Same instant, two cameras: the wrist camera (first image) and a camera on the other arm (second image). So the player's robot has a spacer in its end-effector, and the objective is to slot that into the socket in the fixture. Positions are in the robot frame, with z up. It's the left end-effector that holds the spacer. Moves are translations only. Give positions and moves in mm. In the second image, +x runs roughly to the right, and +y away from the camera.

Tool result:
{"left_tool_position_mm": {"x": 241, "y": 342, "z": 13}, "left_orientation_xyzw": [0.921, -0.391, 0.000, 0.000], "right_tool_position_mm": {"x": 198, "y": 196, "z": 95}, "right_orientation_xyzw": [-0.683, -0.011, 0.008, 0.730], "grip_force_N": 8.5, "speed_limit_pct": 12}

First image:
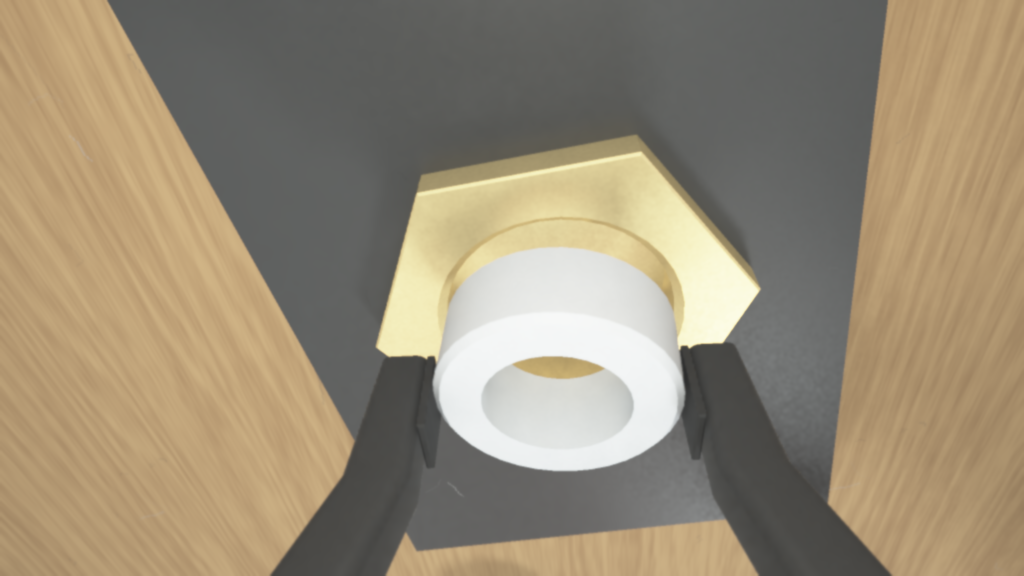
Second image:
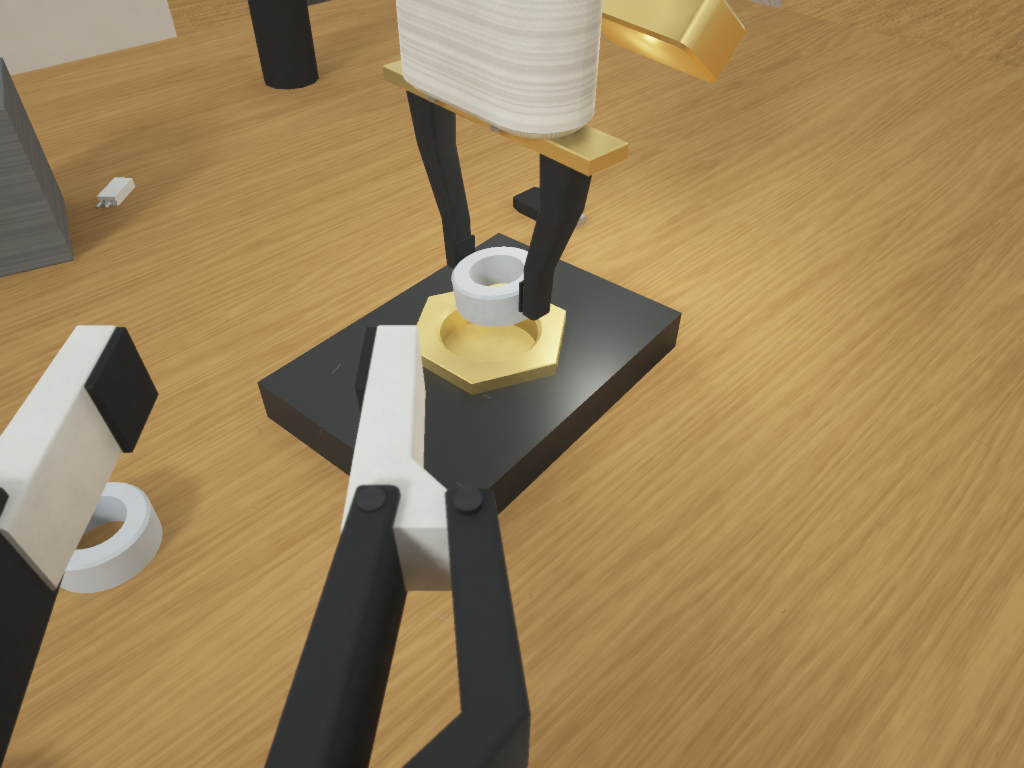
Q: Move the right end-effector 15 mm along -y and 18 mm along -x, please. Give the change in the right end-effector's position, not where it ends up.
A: {"x": -18, "y": -15, "z": 0}

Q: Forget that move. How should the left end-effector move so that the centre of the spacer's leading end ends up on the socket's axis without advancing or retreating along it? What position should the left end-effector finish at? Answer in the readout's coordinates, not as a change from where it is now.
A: {"x": 236, "y": 337, "z": 13}
